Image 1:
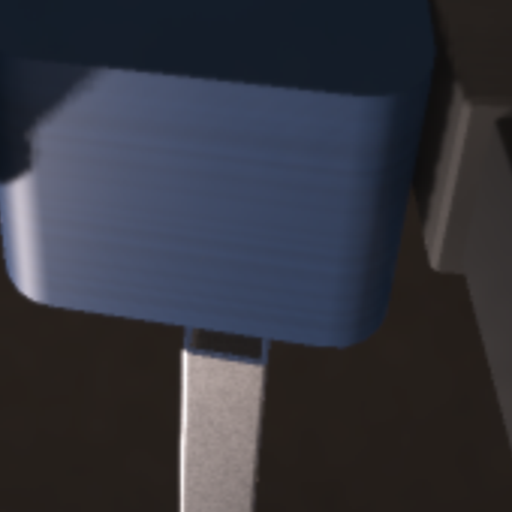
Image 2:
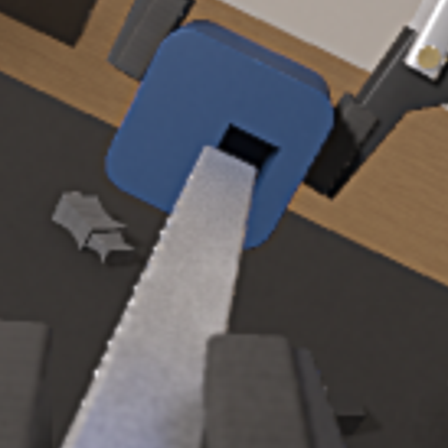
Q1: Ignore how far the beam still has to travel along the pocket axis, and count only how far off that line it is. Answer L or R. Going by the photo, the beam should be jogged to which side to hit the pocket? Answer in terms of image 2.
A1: R
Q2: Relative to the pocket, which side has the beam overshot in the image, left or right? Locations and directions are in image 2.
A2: Left
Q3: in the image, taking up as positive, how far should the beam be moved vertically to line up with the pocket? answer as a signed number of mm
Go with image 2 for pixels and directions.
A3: -1.2 mm
